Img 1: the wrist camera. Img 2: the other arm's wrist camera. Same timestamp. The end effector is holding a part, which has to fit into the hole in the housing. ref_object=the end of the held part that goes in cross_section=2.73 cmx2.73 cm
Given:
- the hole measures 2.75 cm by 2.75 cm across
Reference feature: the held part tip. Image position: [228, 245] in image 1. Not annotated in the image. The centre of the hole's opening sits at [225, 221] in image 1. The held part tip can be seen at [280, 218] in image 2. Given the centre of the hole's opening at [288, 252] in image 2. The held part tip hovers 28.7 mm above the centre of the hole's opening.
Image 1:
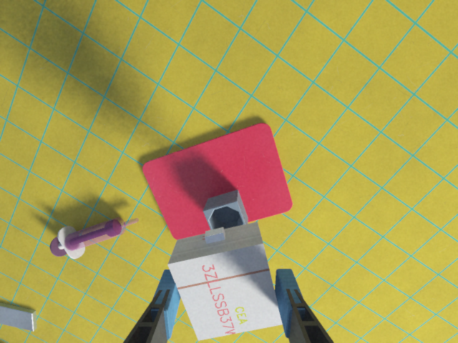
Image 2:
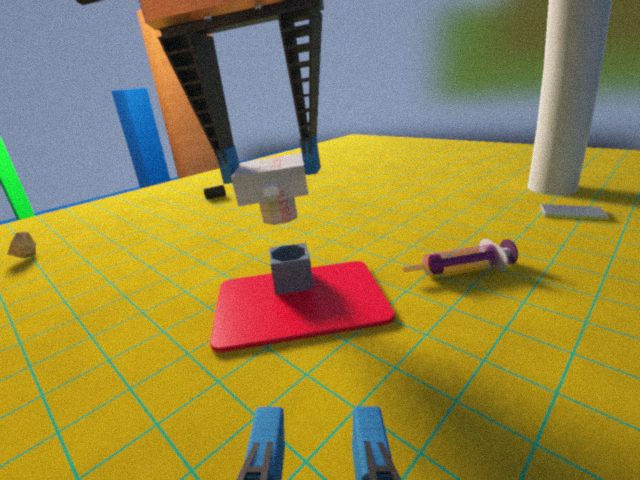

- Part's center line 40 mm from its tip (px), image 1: [228, 289]
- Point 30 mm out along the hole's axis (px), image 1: [222, 241]
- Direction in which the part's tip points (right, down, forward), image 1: [-0.01, -0.28, 0.96]
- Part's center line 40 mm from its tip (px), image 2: [270, 169]
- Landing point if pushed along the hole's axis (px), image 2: [285, 250]
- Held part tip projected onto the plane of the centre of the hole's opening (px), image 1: [230, 225]

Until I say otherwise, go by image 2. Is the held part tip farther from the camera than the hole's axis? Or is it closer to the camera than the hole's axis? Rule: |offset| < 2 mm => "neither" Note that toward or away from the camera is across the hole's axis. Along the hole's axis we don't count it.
Farther

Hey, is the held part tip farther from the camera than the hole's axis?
Yes

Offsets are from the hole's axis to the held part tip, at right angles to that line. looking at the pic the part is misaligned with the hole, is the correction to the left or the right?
to the right

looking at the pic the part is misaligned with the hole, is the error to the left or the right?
to the left

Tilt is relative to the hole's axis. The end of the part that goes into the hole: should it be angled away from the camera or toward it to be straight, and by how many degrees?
Away from the camera, 2°

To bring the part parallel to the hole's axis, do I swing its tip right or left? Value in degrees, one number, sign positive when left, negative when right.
4

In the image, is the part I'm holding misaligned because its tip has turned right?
Yes
